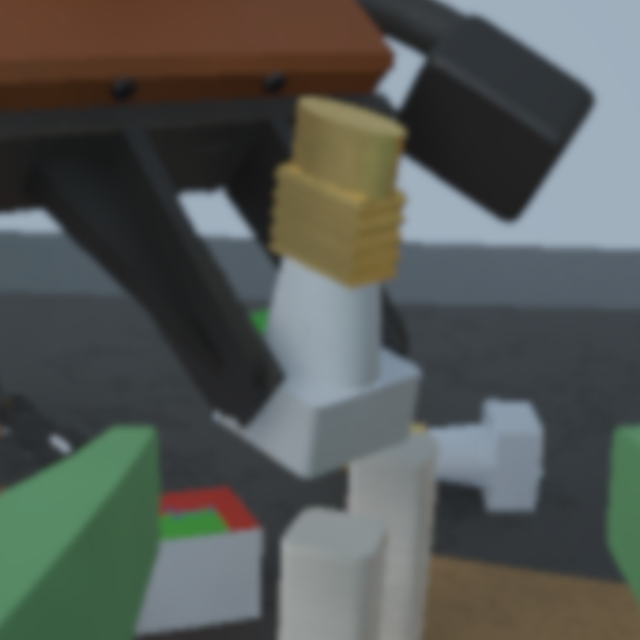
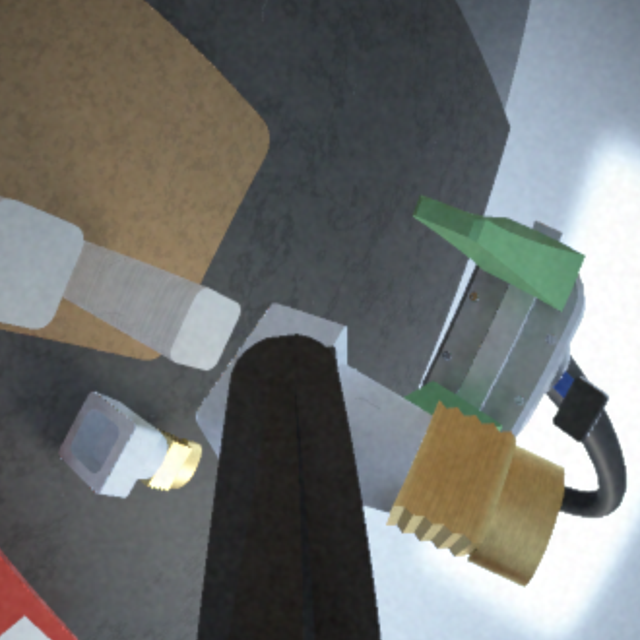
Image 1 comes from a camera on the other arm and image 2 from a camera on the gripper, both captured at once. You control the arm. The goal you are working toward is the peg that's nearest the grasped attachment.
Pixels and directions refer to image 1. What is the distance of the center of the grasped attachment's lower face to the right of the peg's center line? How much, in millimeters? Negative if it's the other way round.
-5.1

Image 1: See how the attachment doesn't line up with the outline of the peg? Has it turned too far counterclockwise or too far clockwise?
clockwise

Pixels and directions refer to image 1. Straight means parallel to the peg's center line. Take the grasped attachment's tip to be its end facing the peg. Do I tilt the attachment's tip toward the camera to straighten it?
Yes.

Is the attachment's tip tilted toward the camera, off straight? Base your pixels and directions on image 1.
No.

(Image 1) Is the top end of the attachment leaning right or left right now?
Right

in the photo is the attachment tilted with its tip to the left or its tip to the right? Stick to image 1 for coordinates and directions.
left

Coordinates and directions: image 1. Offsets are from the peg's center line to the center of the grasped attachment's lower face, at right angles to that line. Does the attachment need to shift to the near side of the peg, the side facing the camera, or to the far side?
near

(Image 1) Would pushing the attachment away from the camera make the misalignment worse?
Yes

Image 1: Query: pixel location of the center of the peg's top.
(336, 531)

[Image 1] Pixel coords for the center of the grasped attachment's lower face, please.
(311, 427)

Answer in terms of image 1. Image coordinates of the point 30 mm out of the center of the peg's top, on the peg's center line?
(345, 366)

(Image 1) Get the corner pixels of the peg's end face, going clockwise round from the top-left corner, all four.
(306, 506), (392, 520), (368, 559), (278, 543)

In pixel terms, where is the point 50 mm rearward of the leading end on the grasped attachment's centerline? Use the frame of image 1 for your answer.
(346, 144)

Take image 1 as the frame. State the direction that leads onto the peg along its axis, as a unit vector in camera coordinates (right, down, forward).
[-0.04, 0.97, 0.24]

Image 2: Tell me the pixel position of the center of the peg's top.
(207, 331)

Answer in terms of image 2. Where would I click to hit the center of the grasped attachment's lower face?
(250, 394)

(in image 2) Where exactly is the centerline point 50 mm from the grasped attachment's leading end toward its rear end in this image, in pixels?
(521, 513)

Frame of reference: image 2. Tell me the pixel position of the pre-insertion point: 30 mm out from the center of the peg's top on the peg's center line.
(333, 397)

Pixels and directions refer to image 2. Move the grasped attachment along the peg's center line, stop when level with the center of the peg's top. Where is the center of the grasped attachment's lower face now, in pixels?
(184, 356)

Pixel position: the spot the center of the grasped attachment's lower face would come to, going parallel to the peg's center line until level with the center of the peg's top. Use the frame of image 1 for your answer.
(307, 518)

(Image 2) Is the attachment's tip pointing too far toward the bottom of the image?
Yes

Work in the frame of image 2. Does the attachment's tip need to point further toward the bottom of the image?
No

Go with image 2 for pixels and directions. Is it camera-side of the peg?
Yes.
